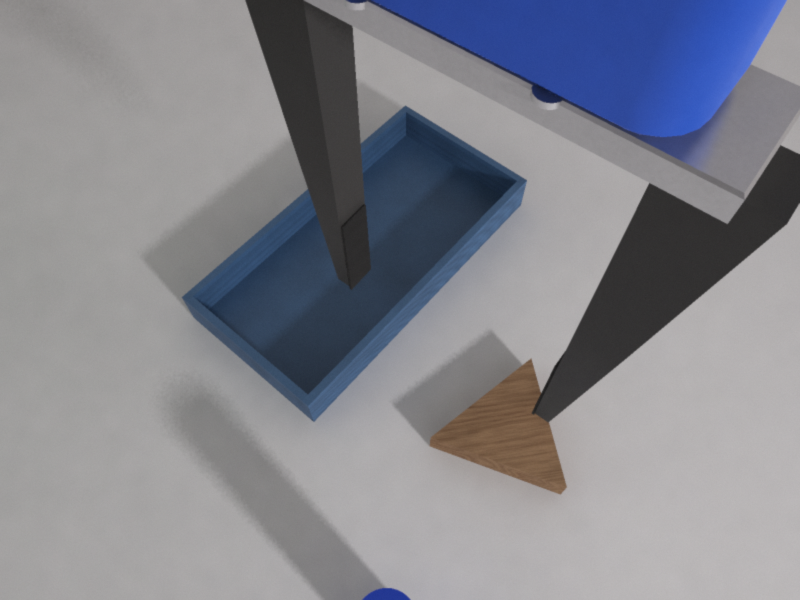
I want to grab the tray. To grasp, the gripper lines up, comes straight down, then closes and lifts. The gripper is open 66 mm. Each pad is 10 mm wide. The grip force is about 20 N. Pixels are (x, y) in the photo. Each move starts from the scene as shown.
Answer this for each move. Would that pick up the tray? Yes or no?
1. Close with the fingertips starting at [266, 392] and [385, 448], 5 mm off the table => No
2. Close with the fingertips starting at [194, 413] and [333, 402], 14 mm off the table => No
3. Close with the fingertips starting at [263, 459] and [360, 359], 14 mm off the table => No
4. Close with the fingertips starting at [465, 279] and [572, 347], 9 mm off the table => No
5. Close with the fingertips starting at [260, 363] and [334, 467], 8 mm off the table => No
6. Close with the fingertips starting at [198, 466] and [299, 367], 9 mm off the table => Yes
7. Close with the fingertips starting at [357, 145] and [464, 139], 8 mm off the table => No
